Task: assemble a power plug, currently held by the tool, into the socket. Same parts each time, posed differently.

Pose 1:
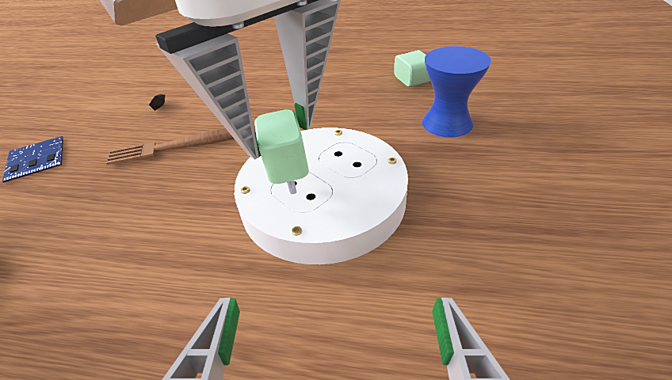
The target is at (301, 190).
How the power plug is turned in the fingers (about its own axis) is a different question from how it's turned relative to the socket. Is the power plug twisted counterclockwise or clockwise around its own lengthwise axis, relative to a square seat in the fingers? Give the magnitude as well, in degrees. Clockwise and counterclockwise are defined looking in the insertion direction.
Clockwise, 31.3°

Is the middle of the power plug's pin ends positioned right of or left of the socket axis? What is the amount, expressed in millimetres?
Left, 6 mm

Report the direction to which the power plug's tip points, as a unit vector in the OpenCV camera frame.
[0.10, 0.71, 0.70]

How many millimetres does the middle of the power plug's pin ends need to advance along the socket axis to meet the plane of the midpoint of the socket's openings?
11 mm

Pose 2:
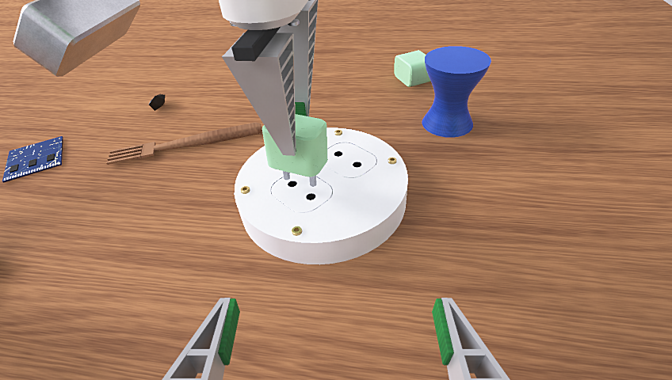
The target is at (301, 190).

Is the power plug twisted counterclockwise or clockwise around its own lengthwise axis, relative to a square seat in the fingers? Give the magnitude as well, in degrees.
Clockwise, 11.7°

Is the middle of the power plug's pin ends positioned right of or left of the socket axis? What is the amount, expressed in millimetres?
0 mm

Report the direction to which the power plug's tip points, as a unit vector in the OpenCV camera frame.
[0.01, 0.76, 0.65]

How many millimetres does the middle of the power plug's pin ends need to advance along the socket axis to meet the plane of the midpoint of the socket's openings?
7 mm

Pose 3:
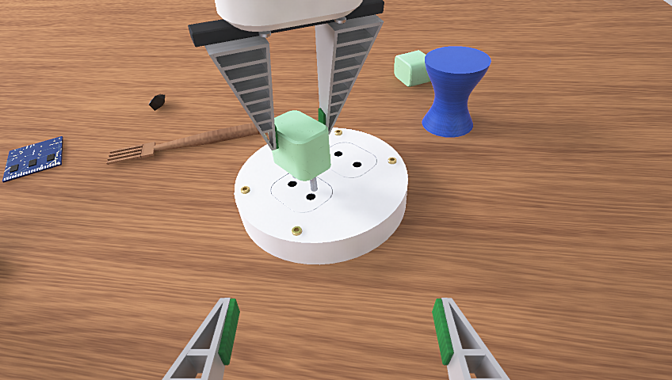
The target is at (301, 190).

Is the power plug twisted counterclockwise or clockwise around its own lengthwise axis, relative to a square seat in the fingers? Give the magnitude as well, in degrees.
Counterclockwise, 16.7°

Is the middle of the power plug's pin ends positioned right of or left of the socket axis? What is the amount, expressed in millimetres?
Right, 3 mm

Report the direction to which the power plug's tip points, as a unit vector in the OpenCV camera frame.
[0.06, 0.76, 0.65]

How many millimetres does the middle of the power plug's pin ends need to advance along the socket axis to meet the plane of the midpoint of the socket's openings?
9 mm

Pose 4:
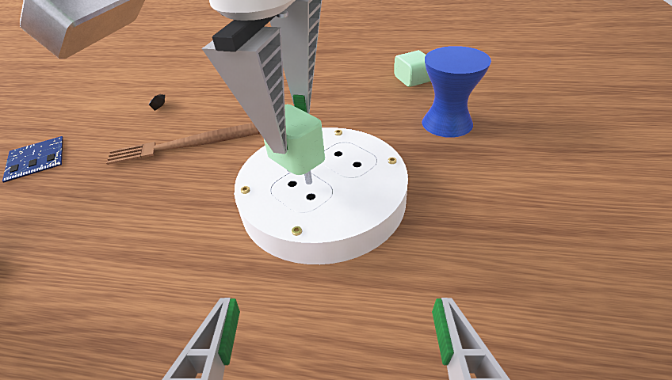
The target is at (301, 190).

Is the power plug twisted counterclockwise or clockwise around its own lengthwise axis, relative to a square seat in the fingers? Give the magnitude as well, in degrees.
Clockwise, 29.2°

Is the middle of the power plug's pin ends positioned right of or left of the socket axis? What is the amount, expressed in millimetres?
0 mm

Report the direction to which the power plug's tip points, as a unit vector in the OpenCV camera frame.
[0.07, 0.73, 0.68]

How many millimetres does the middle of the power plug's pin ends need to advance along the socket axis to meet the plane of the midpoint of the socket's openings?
12 mm

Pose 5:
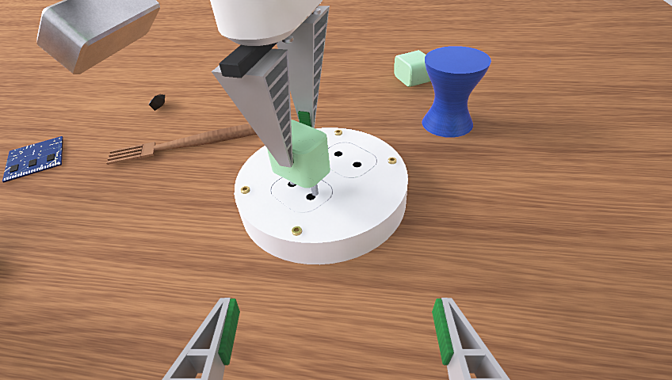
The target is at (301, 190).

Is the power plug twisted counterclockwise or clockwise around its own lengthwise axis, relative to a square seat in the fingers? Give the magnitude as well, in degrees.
Clockwise, 19.5°

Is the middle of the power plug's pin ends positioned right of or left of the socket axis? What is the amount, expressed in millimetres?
Right, 2 mm

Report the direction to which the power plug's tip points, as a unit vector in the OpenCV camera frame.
[0.07, 0.73, 0.68]

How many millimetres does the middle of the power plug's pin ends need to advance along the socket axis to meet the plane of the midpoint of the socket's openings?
3 mm

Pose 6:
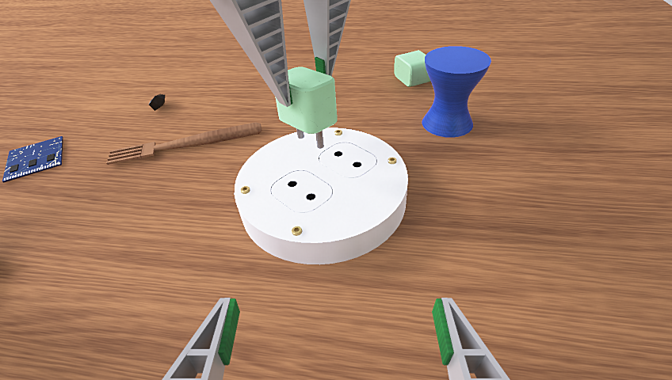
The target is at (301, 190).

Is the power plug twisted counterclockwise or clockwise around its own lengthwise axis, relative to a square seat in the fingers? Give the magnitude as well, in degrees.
Counterclockwise, 0.3°

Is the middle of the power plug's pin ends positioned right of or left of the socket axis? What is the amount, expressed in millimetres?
Right, 11 mm

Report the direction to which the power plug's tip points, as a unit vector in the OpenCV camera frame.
[0.06, 0.79, 0.61]

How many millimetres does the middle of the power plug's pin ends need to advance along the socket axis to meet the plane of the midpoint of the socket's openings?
29 mm

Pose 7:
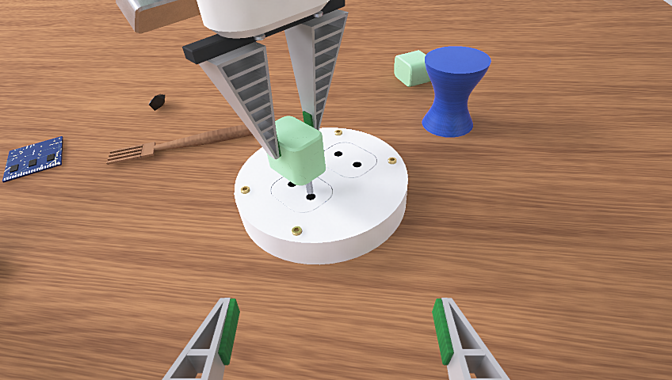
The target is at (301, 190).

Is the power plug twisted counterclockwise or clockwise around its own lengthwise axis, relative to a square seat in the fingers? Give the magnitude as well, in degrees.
0.0°

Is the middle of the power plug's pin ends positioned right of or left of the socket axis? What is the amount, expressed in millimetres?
0 mm

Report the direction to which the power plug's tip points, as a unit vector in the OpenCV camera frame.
[0.07, 0.73, 0.68]

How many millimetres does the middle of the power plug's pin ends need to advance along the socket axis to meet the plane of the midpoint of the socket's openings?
4 mm

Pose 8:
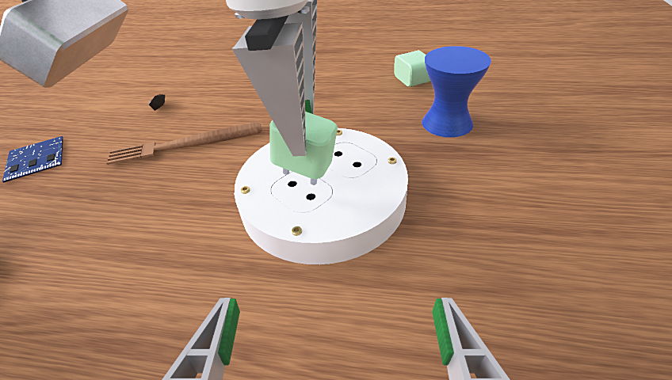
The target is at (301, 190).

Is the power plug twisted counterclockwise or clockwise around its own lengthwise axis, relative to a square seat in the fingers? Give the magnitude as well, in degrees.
Clockwise, 16.0°

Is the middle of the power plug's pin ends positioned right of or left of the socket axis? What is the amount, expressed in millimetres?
0 mm

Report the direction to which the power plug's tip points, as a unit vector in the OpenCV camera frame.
[-0.13, 0.67, 0.73]

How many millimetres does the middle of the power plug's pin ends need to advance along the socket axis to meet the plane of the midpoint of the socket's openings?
14 mm
